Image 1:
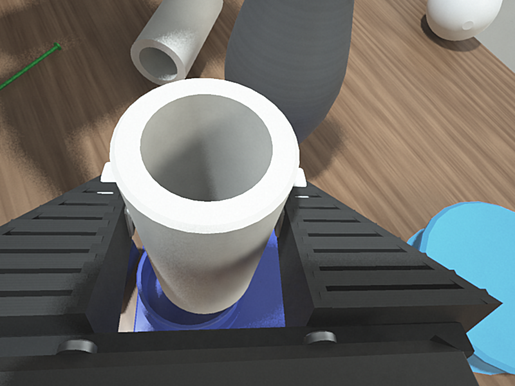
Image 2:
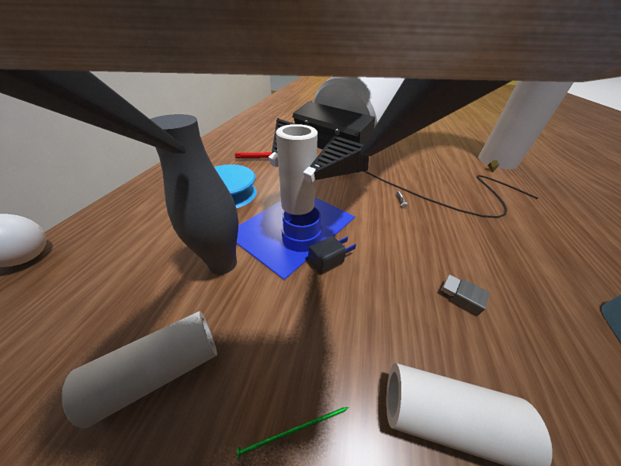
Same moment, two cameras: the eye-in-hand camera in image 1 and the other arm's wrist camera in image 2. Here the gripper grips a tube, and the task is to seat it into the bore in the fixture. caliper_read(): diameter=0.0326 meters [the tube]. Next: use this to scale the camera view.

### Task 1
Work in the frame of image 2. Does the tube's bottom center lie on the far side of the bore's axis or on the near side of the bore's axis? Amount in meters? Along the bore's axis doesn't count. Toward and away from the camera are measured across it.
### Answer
far side, 0.003 m
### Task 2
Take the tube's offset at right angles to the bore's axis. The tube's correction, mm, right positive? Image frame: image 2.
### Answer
4 mm
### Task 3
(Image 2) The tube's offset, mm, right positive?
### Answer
-4 mm
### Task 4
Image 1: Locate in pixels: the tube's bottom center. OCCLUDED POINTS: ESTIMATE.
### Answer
(205, 264)
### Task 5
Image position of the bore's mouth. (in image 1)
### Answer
(192, 273)
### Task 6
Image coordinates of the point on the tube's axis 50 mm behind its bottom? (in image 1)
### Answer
(207, 197)
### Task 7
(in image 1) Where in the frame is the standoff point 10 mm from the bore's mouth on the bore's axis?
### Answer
(191, 264)
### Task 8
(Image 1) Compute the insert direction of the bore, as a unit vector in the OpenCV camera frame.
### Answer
[-0.13, 0.47, 0.87]
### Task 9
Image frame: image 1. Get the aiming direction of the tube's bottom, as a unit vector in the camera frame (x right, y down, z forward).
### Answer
[-0.13, 0.47, 0.87]
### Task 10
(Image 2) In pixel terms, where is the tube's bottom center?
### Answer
(297, 204)
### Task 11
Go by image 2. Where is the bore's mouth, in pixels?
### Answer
(301, 214)
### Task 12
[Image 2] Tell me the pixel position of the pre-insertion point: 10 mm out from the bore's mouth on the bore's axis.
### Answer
(301, 206)
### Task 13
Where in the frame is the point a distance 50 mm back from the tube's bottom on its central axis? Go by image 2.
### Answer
(297, 156)
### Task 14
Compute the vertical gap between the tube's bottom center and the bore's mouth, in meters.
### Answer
0.010 m
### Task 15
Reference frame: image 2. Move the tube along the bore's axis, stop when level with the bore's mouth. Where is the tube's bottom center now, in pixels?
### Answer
(298, 212)
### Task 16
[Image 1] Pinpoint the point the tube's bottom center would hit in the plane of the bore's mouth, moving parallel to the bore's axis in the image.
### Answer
(205, 272)
